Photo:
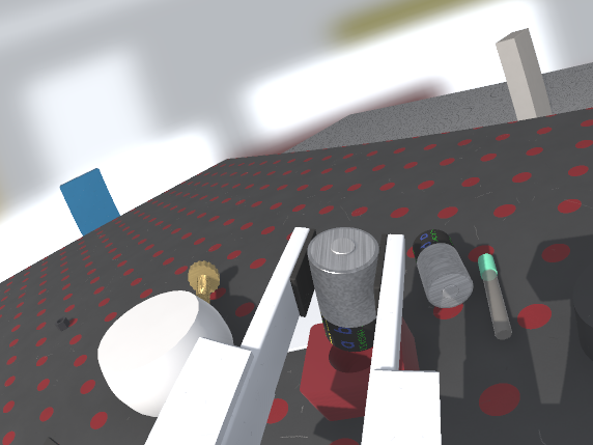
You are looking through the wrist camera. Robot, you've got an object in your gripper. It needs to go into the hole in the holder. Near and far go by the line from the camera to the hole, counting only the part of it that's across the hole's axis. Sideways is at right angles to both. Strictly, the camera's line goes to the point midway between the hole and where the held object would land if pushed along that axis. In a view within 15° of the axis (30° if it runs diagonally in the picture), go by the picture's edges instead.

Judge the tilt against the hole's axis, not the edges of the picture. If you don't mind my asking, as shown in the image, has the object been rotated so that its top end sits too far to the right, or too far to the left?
Its top end sits 13° too far to the right.
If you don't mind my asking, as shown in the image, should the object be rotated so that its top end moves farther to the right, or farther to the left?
Its top end should move 13° farther to the left.
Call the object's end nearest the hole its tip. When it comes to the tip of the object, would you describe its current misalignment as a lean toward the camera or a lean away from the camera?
Away
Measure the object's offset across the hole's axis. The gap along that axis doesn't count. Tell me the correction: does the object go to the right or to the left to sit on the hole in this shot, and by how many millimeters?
To the left, 4.3 millimeters
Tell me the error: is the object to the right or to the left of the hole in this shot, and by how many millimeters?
To the right, 4.3 millimeters
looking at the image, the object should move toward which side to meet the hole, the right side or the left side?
the left side
